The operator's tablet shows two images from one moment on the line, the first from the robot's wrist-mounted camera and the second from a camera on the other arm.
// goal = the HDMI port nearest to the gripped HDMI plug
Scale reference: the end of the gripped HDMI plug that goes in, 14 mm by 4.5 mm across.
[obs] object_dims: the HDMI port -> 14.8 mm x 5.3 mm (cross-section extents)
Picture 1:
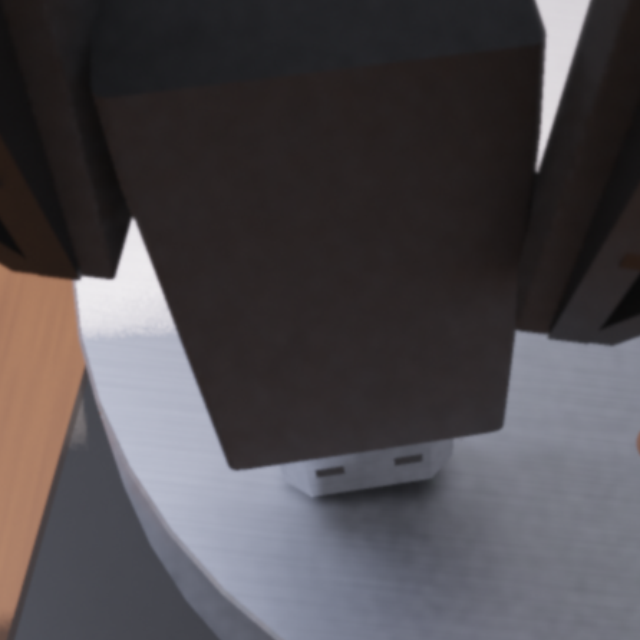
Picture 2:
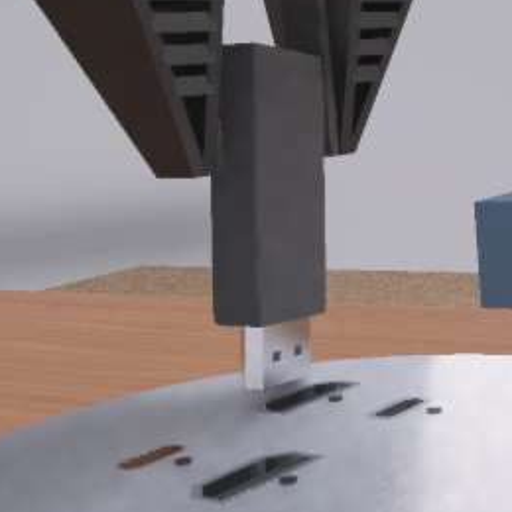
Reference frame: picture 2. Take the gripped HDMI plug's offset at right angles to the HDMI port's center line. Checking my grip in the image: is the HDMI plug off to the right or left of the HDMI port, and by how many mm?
Left, 4.1 mm
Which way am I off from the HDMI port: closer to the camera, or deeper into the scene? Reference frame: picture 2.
Deeper into the scene.
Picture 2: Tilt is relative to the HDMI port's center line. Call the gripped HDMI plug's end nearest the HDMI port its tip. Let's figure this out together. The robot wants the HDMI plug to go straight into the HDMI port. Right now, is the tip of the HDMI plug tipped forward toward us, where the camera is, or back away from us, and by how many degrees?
Forward toward us, 5 degrees.
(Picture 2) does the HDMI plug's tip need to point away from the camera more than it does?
yes
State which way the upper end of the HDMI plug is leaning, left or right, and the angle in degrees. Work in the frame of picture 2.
Right, 5 degrees
